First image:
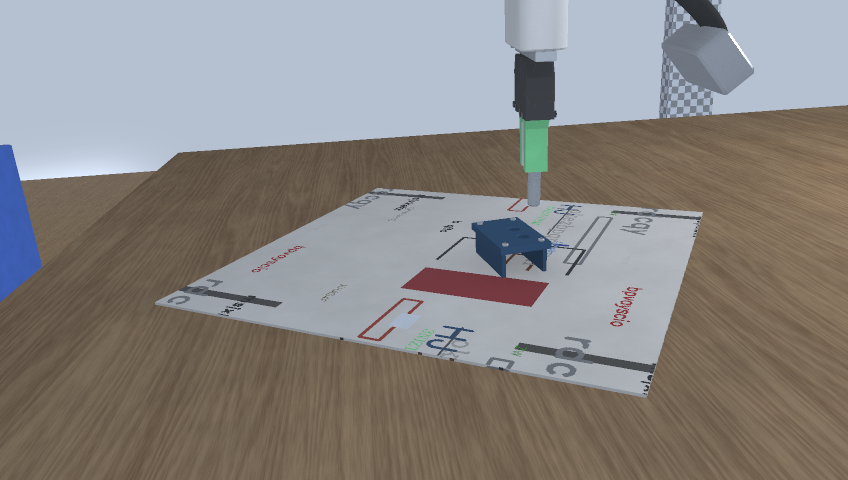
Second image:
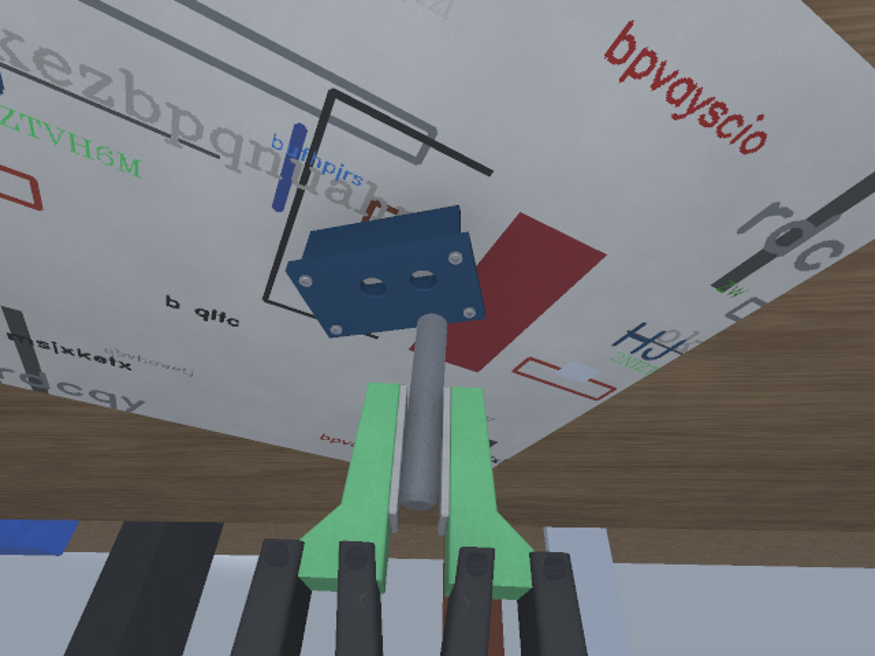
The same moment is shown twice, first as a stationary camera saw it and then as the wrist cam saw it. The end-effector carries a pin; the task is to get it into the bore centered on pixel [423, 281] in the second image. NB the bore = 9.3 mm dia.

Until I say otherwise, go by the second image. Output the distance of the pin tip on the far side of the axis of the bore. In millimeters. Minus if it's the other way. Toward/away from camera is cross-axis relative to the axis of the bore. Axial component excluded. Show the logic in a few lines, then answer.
The second image: leading end at (432, 320), bore at (423, 281)
The first image: leading end at (533, 205), bore at (522, 236)
Let g be the gap along the axis, d the offset away from the second image's camera, and s the offset to the right in the second image
s ≈ 3.9 mm
In the second image it looks 11.8 mm out along the axis: 0.7 g + 0.71 d - 0.01 s = 11.8
In the first image it looks 22.2 mm out along the axis: 0.95 g - 0.04 d - 0.32 s = 22.2
Solving: g = 24.4 mm, d = -7.4 mm
So: -7.4
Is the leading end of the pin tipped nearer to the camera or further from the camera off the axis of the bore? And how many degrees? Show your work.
If it were straight, the pin would be seen about 49° from end-on
It's seen about 48° from end-on
Its tail end leans 49 - 48 = 1° nearer to the camera, so its leading end points further from the camera
So: 1 degree further
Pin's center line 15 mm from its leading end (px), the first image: (534, 185)
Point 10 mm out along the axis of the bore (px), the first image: (522, 223)
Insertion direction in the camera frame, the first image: [0.05, 0.94, 0.33]
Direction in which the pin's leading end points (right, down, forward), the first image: [0.03, 0.95, 0.30]
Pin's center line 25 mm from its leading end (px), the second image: (426, 389)
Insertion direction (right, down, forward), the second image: [0.03, -0.78, 0.63]
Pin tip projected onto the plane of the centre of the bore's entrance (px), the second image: (435, 266)
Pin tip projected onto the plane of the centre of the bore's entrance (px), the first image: (533, 237)
